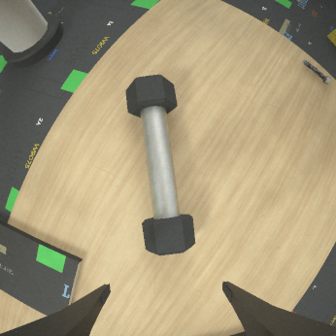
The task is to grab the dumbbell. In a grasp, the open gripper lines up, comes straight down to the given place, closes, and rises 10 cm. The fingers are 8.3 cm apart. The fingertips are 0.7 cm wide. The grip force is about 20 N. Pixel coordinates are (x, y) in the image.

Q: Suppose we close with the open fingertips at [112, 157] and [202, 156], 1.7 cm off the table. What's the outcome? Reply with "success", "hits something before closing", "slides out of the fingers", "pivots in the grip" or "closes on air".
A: success
